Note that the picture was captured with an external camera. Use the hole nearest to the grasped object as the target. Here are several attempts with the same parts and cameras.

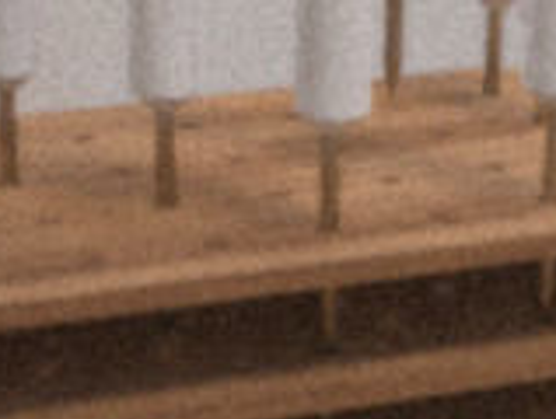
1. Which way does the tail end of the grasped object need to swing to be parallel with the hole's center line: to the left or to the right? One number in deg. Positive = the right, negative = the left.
0.0
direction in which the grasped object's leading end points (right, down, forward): [-0.02, 0.85, 0.52]

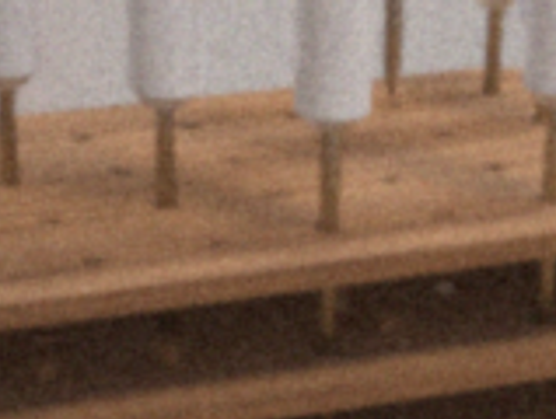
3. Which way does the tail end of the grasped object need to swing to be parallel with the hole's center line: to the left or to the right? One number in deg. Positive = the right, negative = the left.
-0.2
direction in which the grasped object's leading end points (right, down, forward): [-0.02, 0.85, 0.52]

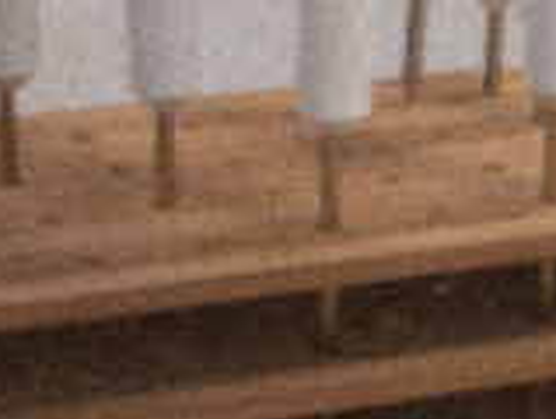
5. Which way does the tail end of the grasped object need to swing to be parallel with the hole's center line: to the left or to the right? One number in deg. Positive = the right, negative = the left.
-2.8
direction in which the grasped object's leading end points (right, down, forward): [-0.07, 0.89, 0.46]

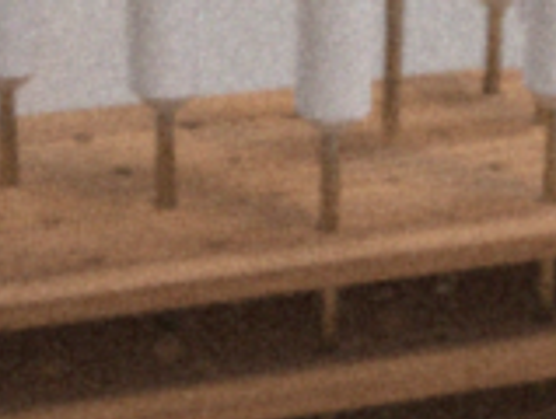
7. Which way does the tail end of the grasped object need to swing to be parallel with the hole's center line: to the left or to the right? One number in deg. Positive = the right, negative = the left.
0.0
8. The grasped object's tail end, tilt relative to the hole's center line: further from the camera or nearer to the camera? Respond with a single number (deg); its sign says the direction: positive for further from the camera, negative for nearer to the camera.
0.0
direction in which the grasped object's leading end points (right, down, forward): [-0.02, 0.85, 0.52]

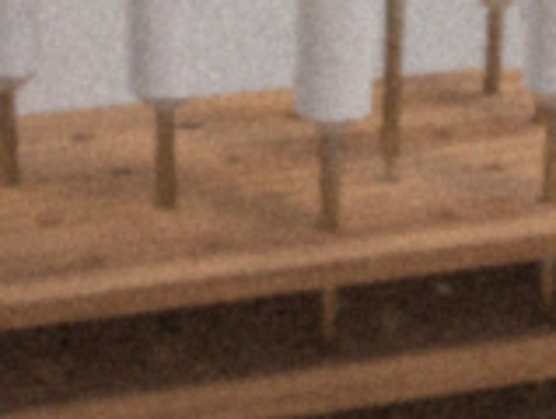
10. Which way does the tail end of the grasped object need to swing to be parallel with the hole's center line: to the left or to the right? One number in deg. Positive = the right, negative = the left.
0.0
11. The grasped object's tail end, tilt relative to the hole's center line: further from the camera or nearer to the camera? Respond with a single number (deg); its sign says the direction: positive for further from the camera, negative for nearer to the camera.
0.0
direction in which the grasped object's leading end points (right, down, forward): [-0.02, 0.85, 0.52]
